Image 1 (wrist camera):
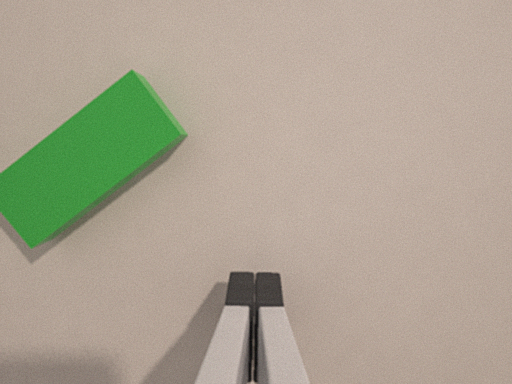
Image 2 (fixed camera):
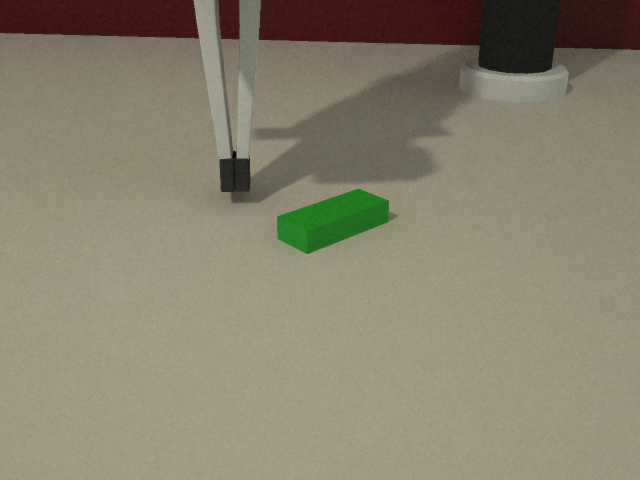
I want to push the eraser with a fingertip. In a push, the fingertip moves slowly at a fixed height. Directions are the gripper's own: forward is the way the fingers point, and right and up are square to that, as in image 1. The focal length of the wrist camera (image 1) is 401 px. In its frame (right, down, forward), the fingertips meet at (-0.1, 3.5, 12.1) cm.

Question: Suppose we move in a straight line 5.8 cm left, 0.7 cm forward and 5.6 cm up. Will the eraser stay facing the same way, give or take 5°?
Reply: No.
